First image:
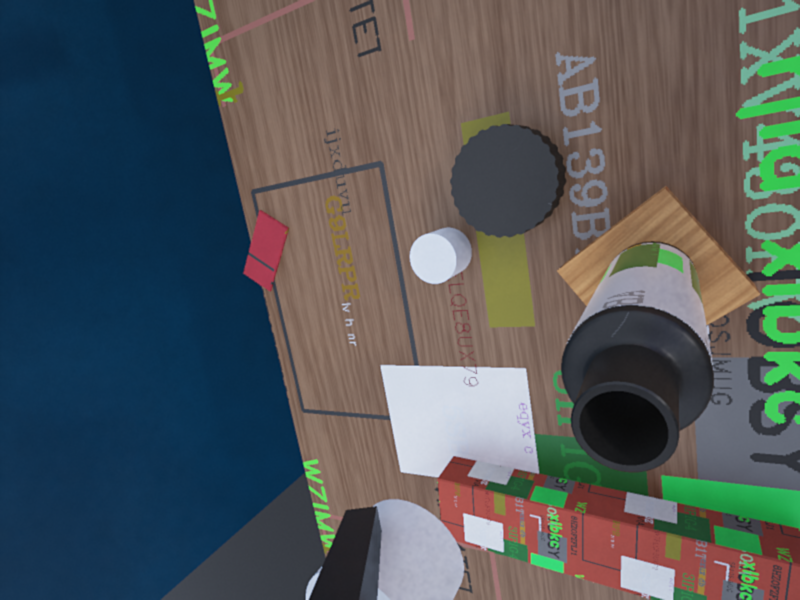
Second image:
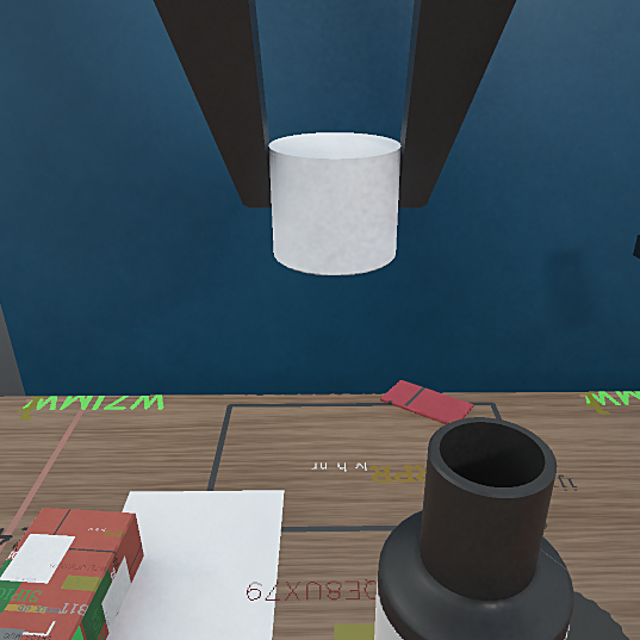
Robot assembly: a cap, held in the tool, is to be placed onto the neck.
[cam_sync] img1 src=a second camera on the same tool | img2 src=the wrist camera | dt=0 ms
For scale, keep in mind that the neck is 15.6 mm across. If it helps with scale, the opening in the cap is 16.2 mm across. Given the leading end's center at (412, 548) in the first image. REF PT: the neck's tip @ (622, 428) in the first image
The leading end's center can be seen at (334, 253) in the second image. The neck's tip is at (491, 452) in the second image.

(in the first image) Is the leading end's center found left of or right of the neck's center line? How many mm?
Left, 21 mm
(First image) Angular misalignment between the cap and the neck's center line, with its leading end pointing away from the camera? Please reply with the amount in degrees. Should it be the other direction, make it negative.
0
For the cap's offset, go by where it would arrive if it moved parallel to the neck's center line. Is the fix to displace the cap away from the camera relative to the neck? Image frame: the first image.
No
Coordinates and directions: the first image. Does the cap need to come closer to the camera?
Yes.
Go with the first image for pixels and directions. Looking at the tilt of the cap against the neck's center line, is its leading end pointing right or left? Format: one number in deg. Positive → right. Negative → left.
0
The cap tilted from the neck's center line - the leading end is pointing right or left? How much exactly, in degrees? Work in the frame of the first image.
0°
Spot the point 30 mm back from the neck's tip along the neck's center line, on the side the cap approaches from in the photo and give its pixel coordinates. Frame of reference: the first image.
(595, 566)
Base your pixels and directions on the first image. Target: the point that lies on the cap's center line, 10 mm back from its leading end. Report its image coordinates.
(383, 591)
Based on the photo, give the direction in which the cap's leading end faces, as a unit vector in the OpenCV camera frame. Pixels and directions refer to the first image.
[0.47, -0.26, 0.84]
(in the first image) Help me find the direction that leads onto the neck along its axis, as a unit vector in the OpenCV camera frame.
[0.47, -0.26, 0.84]
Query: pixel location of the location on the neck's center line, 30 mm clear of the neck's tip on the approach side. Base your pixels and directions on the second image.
(526, 216)
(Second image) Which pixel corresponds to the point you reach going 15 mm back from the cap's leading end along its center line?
(334, 158)
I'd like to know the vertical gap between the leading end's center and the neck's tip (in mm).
14 mm
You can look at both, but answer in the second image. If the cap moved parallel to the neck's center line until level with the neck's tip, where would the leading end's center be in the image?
(334, 327)
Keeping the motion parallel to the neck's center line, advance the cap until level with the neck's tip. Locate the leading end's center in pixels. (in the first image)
(442, 501)
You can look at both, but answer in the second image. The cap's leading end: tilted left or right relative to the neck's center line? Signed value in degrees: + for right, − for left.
0
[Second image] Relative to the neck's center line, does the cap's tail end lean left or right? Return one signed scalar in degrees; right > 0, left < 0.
0
